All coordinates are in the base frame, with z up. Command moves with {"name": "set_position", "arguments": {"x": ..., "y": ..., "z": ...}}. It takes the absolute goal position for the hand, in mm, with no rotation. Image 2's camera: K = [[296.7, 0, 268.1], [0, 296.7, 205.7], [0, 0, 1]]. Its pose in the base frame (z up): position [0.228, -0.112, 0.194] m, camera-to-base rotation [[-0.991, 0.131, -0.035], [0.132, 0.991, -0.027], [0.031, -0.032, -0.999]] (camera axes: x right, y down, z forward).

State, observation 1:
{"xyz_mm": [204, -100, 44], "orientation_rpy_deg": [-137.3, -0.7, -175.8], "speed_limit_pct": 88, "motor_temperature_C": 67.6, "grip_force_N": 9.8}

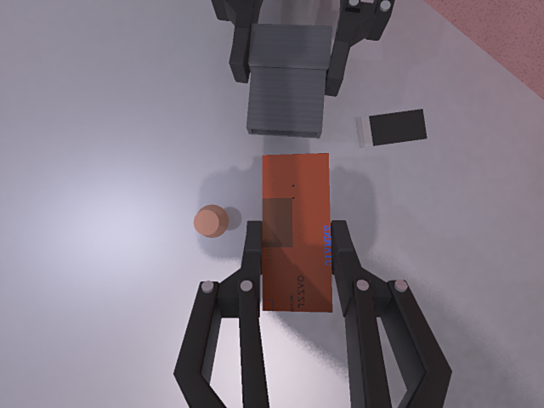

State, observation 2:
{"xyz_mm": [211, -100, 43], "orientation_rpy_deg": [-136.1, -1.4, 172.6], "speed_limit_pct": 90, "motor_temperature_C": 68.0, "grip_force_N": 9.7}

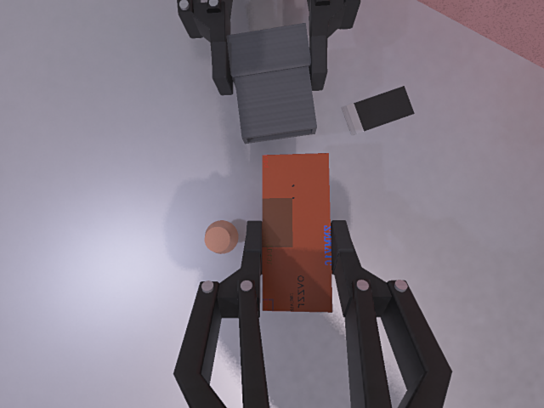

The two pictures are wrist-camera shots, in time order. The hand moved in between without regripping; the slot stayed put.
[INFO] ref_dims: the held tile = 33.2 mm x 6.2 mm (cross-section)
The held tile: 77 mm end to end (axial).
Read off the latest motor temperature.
68.0 C
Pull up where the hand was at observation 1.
[204, -100, 44]
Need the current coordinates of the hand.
[211, -100, 43]
